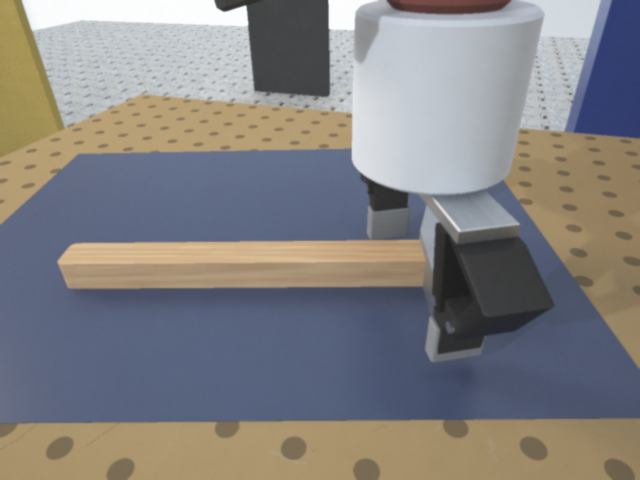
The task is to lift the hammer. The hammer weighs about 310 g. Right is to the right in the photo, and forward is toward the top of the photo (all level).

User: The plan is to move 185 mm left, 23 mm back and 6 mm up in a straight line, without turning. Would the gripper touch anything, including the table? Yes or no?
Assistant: Yes
